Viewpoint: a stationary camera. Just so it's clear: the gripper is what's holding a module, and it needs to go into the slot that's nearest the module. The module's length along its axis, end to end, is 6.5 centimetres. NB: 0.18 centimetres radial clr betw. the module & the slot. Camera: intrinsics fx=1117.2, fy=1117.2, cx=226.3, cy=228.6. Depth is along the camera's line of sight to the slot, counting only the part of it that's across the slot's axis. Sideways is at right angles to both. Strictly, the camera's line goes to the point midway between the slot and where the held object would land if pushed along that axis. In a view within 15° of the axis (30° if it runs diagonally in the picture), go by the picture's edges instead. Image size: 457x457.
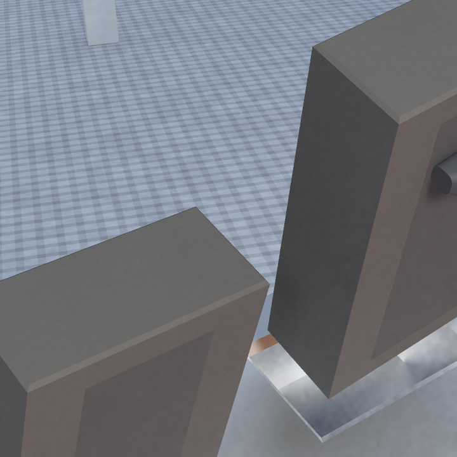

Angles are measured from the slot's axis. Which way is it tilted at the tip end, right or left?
right
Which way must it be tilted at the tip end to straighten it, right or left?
left
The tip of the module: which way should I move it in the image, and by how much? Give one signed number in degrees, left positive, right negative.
4°
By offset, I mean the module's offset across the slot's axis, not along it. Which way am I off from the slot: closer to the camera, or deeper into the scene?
Closer to the camera.
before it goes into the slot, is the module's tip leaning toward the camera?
no
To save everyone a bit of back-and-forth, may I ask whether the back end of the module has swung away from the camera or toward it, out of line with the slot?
Toward
